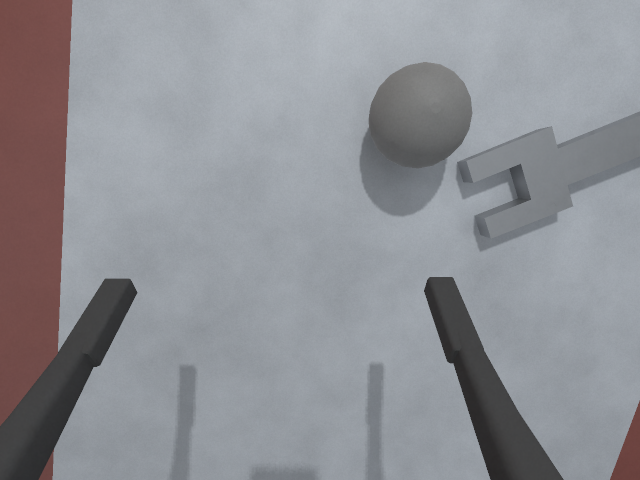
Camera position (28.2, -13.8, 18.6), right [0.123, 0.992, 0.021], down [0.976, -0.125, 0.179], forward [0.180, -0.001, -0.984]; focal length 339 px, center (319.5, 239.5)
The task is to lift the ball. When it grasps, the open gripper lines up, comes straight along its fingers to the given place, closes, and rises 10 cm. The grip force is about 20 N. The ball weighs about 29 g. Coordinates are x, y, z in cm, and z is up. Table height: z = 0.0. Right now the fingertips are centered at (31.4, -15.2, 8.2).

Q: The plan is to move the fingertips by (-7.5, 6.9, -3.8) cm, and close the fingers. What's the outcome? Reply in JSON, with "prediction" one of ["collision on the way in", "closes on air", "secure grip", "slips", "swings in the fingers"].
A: {"prediction": "closes on air"}
